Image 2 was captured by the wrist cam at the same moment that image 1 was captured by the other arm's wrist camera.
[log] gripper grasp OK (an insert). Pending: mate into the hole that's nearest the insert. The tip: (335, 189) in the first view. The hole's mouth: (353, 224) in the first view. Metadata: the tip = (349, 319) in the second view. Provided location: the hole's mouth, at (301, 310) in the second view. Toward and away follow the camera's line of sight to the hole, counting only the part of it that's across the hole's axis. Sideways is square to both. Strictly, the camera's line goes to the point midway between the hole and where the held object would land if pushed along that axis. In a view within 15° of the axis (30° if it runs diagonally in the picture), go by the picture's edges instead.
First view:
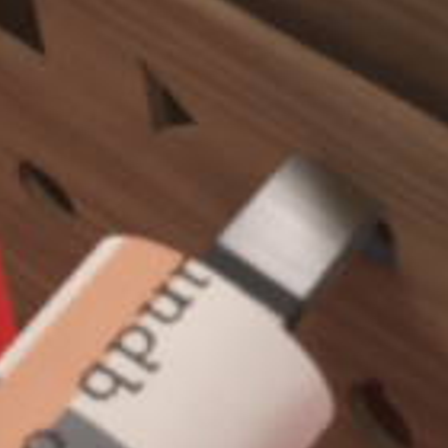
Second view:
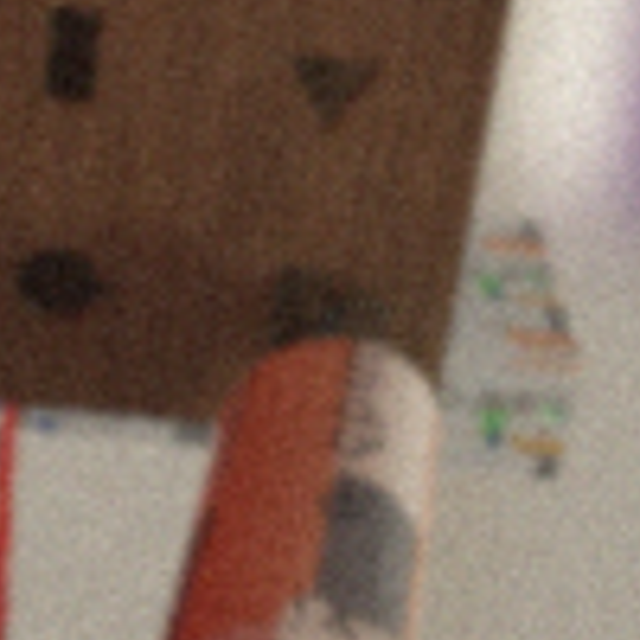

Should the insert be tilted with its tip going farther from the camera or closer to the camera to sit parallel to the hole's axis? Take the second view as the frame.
Farther

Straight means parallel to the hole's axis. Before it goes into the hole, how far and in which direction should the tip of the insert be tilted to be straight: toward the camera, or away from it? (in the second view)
7° away from the camera

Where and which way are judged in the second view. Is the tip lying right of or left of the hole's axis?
Right
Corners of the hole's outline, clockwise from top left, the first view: (312, 179), (390, 227), (395, 270), (318, 222)
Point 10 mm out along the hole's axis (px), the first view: (275, 282)
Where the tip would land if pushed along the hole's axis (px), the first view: (346, 181)

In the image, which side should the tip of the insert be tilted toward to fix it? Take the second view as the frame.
Left

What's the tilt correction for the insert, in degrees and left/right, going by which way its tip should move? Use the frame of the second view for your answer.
10° left
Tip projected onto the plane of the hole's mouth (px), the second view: (348, 312)

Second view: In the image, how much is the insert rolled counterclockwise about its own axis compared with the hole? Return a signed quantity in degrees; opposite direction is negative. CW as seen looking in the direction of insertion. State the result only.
-21

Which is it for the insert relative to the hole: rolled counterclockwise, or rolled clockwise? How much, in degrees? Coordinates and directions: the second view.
21° clockwise
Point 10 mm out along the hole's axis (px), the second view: (302, 359)
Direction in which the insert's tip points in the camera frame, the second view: [0.18, -0.51, 0.84]
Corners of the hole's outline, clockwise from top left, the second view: (281, 266), (331, 271), (319, 353), (271, 348)
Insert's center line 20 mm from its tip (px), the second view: (324, 446)
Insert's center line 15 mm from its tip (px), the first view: (237, 305)
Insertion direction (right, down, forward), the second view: [0.01, -0.39, 0.92]

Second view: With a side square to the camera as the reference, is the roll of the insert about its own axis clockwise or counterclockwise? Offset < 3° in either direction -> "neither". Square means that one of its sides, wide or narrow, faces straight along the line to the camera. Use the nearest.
Clockwise
